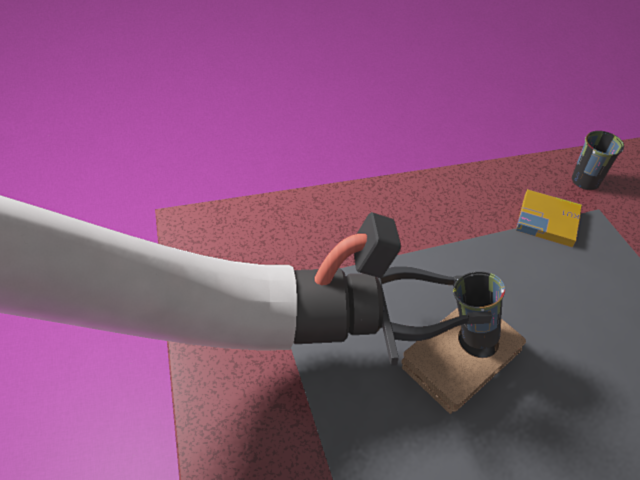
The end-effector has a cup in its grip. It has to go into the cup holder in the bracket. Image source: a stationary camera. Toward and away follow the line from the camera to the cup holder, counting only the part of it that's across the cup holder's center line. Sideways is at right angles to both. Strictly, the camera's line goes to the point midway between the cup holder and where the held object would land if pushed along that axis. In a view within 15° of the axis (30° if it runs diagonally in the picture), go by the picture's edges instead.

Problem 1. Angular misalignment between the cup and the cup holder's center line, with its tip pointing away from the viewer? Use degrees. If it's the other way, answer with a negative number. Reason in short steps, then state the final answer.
Tip at (481, 334)
50 mm back along its center line: (479, 299)
If it were straight, that would be at (494, 304)
The difference has a component of 0.3 px away from the viewer
At about 0.86 px/mm, that's 0.3 / 0.86 = 0.3 mm
Its top leans asin(0.3 / 50) = 0° that way
So: 0
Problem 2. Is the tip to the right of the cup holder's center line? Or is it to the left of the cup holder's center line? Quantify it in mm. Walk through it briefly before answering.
Tip at (481, 334), cup holder at (478, 340)
Gap along the axis ≈ 5.0 mm
Pushed straight in, it lands at (480, 336)
Its miss has a component of 0.1 px to the right
Scale that way ≈ 1.08 px/mm
Offset = 0.1 / 1.08 = 0.1 mm
So: 0.1 mm right
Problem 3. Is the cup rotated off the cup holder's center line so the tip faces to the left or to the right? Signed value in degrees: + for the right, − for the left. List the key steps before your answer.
Tip at (481, 334)
50 mm back along its center line: (479, 299)
If it were straight, that would be at (494, 304)
The difference has a component of 15.7 px to the left
At about 1.15 px/mm, that's 15.7 / 1.15 = 13.7 mm
Its top leans asin(13.7 / 50) = 16° that way, so its tip points to the right
So: 16
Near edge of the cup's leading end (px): (475, 348)
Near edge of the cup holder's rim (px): (471, 355)
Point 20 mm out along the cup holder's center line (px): (483, 328)
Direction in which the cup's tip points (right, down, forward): [0.21, 0.74, 0.64]
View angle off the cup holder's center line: 35 deg
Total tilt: 16 deg
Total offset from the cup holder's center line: 4.3 mm
